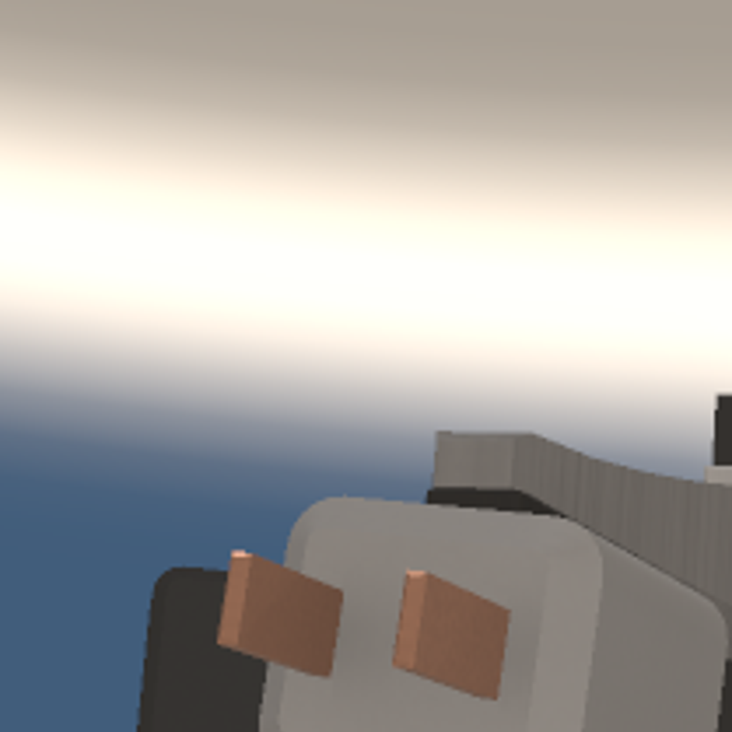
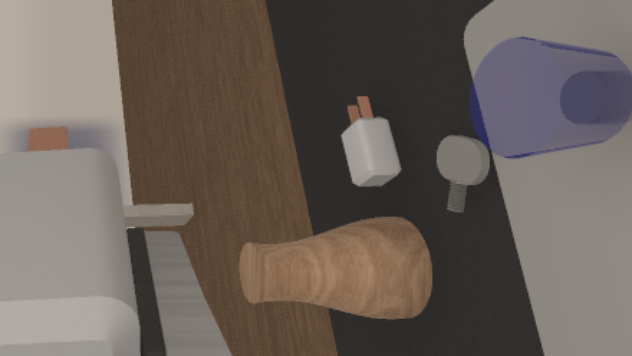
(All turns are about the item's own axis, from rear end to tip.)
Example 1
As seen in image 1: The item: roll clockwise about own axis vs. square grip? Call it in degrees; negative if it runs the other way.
4.0
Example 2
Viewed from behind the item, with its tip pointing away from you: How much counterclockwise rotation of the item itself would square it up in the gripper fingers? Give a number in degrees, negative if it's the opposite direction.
-4.0
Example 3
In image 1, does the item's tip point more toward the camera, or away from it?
Toward
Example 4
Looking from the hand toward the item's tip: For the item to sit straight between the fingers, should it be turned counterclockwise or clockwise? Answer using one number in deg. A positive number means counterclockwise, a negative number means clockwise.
-4.0
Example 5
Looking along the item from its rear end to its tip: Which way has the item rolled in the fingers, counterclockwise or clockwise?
Counterclockwise
